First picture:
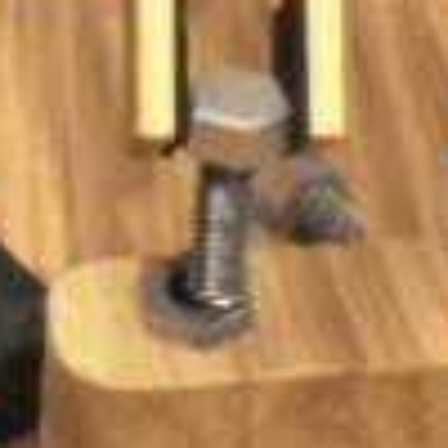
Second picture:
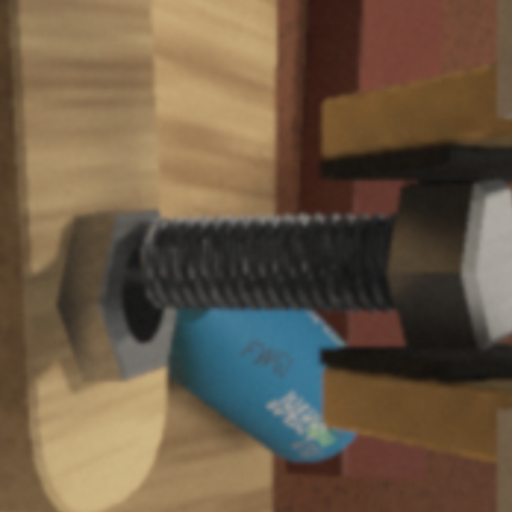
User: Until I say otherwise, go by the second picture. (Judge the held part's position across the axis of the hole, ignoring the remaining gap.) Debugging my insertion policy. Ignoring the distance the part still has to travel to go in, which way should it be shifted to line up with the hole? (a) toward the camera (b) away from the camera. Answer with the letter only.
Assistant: a
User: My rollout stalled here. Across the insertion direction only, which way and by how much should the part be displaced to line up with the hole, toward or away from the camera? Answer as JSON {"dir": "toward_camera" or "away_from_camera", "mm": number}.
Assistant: {"dir": "toward_camera", "mm": 1.4}
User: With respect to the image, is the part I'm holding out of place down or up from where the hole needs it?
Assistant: up
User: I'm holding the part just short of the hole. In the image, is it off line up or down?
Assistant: up
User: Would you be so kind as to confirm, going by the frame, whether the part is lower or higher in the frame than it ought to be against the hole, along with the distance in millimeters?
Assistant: Higher, 3.2 mm
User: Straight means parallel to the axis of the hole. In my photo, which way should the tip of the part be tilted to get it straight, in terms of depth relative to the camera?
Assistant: Toward the camera
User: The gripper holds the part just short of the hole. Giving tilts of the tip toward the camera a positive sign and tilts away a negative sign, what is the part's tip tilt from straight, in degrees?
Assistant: -3°
